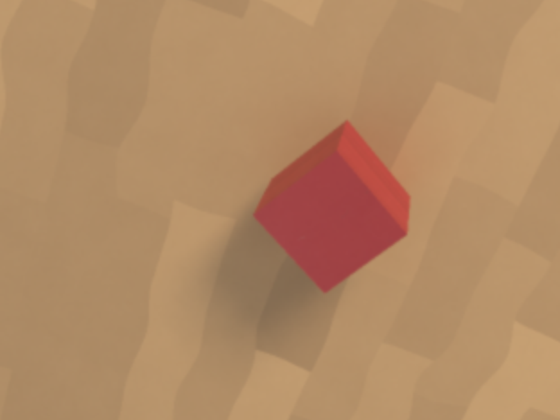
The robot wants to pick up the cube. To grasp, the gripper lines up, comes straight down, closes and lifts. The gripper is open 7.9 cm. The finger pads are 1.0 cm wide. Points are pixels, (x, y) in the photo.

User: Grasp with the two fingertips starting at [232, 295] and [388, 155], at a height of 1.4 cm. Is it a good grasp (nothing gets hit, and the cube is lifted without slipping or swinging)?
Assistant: Yes
